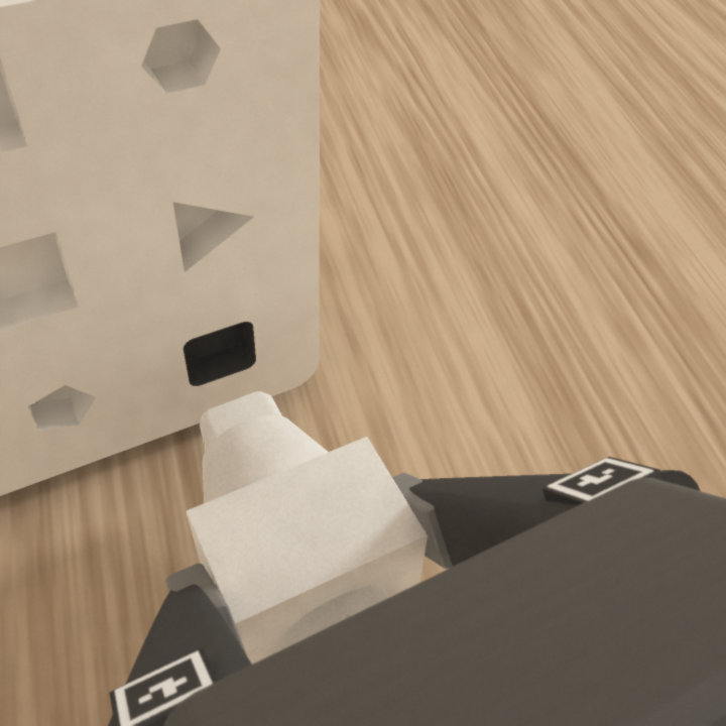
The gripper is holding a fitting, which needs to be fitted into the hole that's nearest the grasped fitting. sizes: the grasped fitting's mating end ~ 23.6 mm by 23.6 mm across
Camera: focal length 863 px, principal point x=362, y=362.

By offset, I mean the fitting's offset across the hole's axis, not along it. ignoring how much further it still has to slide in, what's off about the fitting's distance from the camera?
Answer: it's too far

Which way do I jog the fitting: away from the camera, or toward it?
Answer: toward

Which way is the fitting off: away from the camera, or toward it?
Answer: away

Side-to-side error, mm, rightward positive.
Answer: -5.5 mm

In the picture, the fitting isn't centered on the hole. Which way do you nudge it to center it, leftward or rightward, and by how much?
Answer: Rightward, 5.5 mm

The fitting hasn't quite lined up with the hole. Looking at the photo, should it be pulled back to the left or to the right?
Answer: It should be pulled back to the right.
